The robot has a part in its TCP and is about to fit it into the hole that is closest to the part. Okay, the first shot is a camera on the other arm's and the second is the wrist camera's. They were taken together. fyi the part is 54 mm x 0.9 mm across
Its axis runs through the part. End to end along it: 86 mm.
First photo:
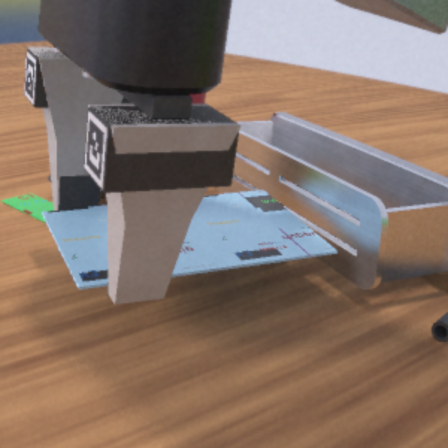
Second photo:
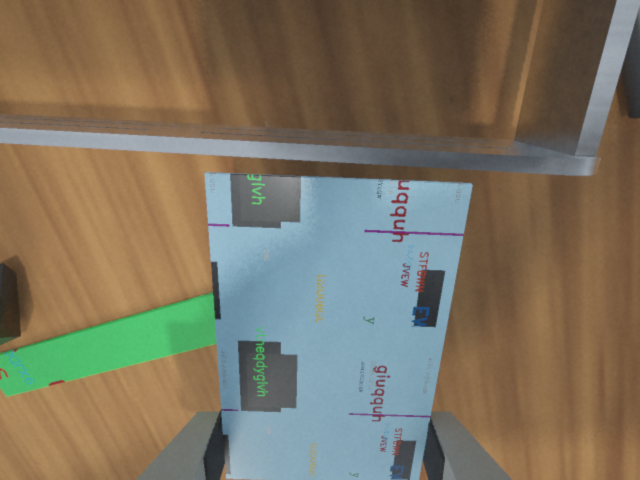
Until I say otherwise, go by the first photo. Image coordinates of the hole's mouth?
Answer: (313, 226)

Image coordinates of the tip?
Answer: (298, 219)

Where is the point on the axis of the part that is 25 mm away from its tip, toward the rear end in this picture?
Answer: (234, 226)

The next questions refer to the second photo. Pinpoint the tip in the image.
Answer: (339, 177)

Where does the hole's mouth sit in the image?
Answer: (350, 147)

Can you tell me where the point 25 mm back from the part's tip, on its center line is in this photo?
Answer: (333, 288)

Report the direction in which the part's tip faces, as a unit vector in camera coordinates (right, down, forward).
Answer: [0.04, -0.94, -0.35]

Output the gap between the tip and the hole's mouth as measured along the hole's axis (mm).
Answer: 5.8 mm

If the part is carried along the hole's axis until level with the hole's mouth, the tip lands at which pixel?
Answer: (340, 148)

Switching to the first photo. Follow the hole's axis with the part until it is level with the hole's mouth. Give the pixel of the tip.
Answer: (311, 217)

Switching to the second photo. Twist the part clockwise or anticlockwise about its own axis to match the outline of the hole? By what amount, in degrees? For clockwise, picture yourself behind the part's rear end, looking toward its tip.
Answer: anticlockwise, 5.6°

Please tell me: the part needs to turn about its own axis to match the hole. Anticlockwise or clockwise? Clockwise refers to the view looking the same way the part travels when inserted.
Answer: anticlockwise

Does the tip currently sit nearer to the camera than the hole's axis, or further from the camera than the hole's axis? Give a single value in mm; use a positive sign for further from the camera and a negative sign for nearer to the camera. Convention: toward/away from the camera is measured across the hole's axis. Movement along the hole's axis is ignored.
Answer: -2.8

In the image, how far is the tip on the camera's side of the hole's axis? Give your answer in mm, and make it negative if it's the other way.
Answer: 2.8

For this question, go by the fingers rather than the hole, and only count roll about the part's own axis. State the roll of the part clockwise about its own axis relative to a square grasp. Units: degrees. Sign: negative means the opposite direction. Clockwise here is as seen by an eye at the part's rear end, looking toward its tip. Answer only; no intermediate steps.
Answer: -0.1

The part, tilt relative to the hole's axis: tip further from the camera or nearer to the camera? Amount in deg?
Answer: 0.0°

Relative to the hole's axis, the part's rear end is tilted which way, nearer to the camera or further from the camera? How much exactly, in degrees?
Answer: 0.0°

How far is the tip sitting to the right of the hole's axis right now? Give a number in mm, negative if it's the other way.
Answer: -1.9
